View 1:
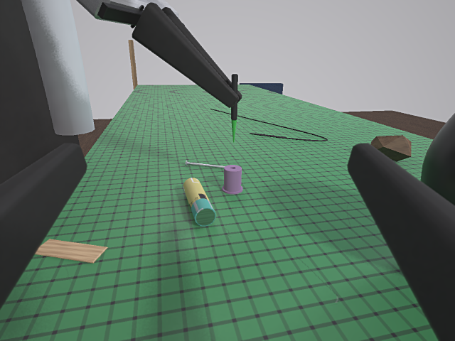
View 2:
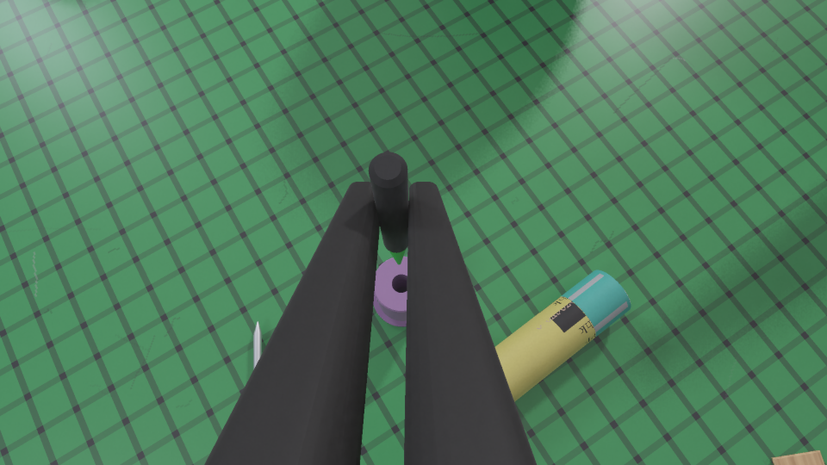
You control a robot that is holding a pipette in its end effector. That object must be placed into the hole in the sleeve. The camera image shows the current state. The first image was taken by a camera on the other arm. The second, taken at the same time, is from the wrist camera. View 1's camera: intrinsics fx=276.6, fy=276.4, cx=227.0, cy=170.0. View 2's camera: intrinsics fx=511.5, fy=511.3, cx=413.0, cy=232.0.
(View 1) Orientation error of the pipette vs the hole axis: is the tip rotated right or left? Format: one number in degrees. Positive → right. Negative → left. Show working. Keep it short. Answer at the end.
Tip at (233, 142)
50 mm back along its center line: (234, 92)
If it were straight, that would be at (234, 92)
The difference has a component of 0.4 px left
At about 1.04 px/mm, that's 0.4 / 1.04 = 0.4 mm
Its top leans asin(0.4 / 50) = 0° that way
Final answer: 0

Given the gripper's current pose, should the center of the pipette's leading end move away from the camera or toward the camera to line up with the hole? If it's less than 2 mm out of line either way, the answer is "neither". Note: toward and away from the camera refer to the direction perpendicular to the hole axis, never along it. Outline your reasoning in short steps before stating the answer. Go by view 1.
Tip at (233, 142), hole at (232, 167)
Gap along the axis ≈ 28.4 mm
Pushed straight in, it lands at (233, 167)
Its miss has a component of 0.0 px toward the camera
Scale that way ≈ 0.34 px/mm
Offset = 0.0 / 0.34 = 0.0 mm
Final answer: neither
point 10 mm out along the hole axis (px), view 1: (233, 159)
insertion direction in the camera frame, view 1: [-0.01, 0.93, 0.38]
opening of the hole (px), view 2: (401, 283)
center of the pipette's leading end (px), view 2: (399, 263)
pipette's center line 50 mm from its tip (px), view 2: (391, 202)
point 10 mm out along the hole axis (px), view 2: (400, 277)
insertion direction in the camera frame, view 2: [0.00, 0.29, 0.96]
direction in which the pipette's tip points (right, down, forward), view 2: [0.00, 0.28, 0.96]
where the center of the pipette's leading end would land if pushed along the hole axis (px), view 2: (401, 282)
